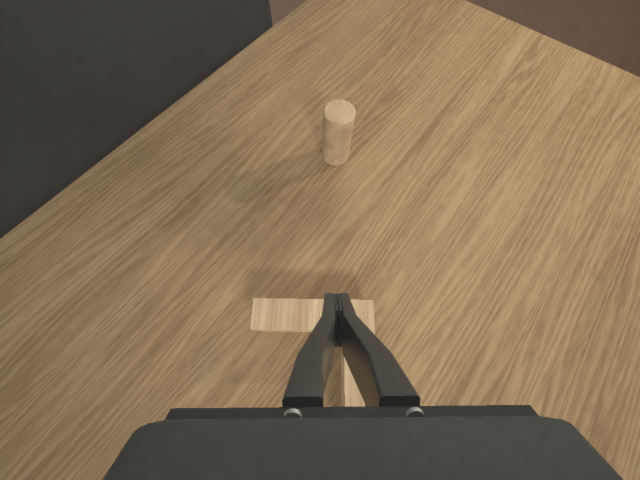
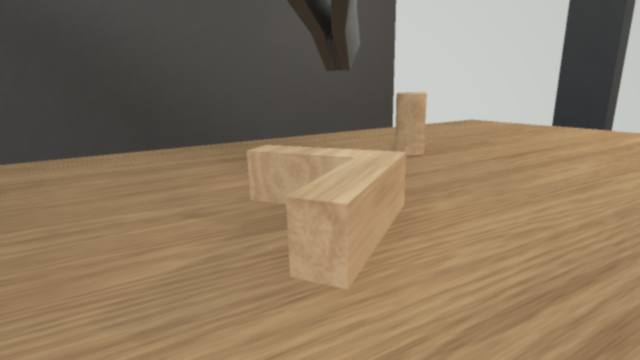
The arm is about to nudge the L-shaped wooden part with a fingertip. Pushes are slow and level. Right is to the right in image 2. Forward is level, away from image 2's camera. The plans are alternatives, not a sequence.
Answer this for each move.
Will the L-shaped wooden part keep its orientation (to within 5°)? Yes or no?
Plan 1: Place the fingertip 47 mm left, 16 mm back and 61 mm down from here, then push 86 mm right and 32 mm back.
No
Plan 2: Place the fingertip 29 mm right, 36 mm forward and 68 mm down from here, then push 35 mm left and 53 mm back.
Yes
